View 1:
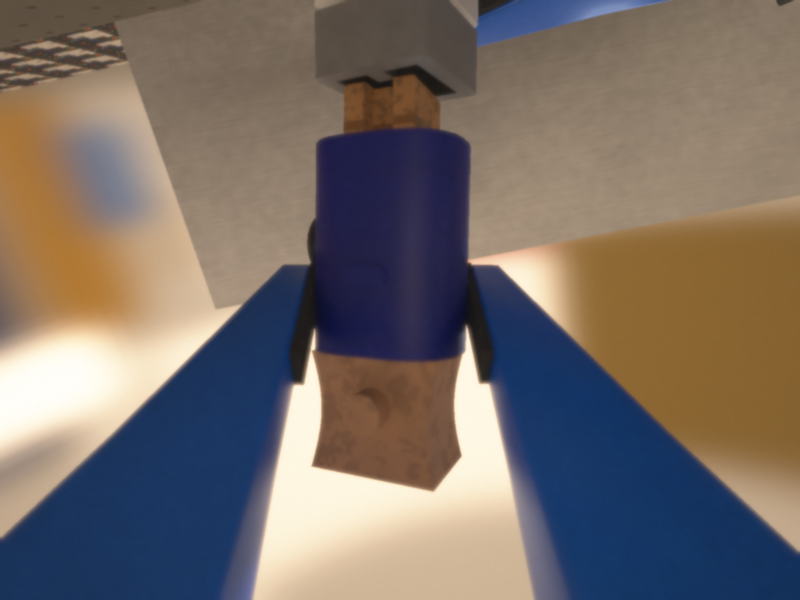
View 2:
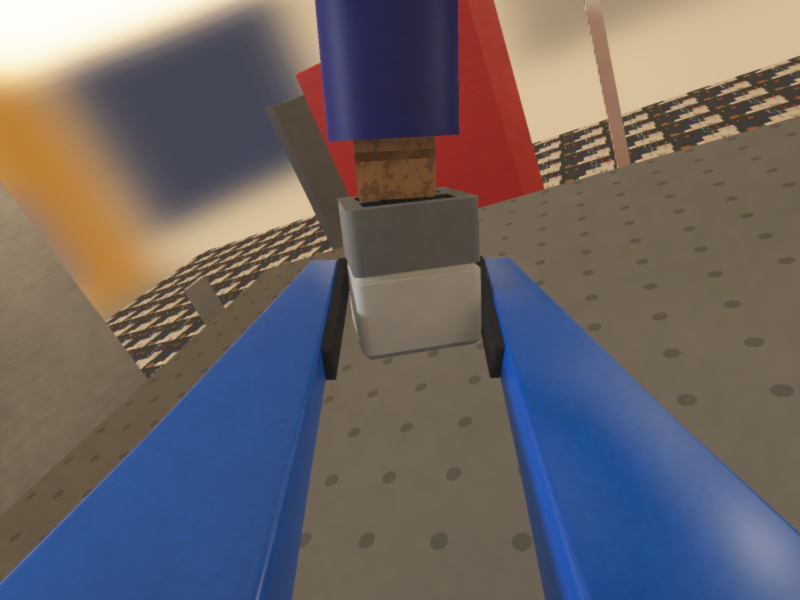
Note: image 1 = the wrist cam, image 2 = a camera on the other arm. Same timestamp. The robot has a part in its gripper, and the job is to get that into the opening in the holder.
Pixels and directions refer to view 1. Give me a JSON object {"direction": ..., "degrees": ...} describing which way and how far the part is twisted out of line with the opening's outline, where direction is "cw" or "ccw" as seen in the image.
{"direction": "cw", "degrees": 7}
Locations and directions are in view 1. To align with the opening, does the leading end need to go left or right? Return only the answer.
right
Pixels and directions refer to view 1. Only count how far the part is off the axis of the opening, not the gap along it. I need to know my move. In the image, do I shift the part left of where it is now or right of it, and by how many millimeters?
Right of it, 0.8 mm
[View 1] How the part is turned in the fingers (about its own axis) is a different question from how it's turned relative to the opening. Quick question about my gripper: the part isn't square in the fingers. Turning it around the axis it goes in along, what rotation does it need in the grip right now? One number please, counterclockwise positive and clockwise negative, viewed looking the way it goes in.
-25°
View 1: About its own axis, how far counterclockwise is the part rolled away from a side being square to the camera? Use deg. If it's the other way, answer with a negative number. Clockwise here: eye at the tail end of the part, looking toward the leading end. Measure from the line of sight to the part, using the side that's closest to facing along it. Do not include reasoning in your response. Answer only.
24
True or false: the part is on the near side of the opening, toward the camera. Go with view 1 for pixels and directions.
False
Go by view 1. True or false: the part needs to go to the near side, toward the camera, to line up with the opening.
True
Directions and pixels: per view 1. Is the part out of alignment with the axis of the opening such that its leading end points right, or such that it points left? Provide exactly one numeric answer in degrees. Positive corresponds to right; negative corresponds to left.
1
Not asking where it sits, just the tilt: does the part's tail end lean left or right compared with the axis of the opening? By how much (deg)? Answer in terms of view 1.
left, 1 degree
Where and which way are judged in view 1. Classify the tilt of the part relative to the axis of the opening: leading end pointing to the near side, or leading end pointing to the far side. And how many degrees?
far side, 2 degrees
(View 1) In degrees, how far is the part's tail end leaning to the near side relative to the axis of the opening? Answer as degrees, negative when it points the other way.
2
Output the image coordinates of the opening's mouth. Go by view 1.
(398, 87)
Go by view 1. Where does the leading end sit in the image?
(394, 92)
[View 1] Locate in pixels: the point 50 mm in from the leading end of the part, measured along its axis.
(390, 388)
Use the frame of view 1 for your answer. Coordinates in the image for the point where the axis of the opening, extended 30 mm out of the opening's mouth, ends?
(398, 270)
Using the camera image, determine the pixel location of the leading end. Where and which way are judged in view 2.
(395, 194)
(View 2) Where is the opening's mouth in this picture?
(401, 197)
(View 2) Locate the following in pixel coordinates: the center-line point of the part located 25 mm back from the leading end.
(386, 25)
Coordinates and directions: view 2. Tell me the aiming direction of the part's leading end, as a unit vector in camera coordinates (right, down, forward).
[0.05, 0.95, 0.32]
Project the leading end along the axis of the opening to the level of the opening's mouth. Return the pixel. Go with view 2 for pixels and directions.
(395, 197)
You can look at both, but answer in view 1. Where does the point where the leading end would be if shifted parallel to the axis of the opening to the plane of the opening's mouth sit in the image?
(394, 90)
